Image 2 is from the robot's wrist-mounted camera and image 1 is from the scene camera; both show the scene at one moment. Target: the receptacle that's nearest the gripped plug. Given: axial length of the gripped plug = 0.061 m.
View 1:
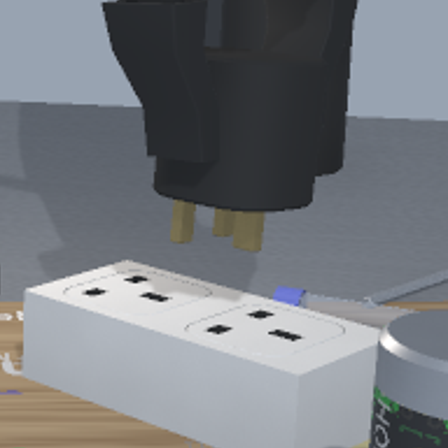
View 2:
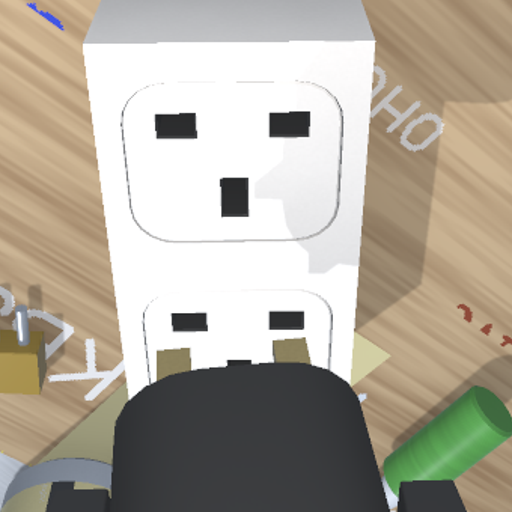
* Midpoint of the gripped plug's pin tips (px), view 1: [226, 244]
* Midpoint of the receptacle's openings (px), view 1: [265, 329]
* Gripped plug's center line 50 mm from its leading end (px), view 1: [243, 88]
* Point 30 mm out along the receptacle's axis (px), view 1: [271, 237]
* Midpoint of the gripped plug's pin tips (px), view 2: [232, 384]
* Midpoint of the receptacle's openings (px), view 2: [238, 351]
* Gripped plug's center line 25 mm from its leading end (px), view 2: [244, 495]
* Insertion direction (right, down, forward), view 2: [-0.03, -0.52, 0.85]
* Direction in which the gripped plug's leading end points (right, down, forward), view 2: [-0.12, -0.51, 0.85]
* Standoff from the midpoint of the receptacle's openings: 24.4 mm
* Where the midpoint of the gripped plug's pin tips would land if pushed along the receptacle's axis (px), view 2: [234, 301]
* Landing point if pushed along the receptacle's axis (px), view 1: [222, 317]
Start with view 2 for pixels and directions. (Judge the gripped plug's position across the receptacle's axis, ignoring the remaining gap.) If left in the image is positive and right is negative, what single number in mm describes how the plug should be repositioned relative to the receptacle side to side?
-1.2 mm
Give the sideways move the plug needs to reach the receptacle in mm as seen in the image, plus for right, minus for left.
+1.2 mm
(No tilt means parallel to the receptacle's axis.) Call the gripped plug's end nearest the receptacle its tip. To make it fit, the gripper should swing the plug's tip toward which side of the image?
Right
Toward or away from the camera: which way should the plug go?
Away from the camera
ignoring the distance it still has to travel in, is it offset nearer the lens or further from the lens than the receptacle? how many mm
nearer the lens, 15.6 mm
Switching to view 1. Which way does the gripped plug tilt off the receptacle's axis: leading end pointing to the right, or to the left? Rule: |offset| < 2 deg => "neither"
Left
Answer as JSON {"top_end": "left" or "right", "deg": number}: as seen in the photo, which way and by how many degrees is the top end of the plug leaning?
{"top_end": "right", "deg": 2.7}
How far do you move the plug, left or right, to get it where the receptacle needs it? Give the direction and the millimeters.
13.3 mm right
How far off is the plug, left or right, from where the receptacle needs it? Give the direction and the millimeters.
13.3 mm left
